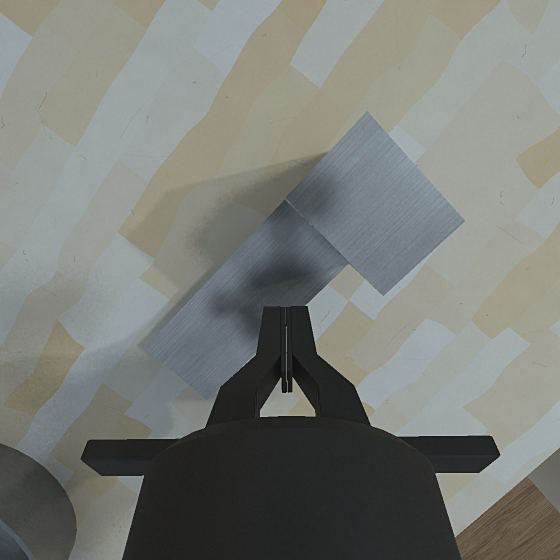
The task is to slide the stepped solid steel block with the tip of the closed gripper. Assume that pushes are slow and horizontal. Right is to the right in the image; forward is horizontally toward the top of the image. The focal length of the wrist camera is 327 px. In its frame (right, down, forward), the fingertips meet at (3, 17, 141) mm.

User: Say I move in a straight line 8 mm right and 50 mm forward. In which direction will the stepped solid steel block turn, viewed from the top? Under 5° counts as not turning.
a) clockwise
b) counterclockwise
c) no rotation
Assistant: c

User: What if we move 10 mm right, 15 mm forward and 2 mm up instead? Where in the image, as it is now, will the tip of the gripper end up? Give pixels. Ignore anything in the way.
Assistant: (310, 285)

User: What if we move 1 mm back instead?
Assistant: (285, 321)

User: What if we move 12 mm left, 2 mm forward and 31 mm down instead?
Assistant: (262, 294)

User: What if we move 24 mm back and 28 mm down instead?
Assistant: (285, 342)

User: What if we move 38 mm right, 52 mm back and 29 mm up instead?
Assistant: (385, 474)

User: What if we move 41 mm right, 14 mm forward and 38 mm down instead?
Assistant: (362, 269)
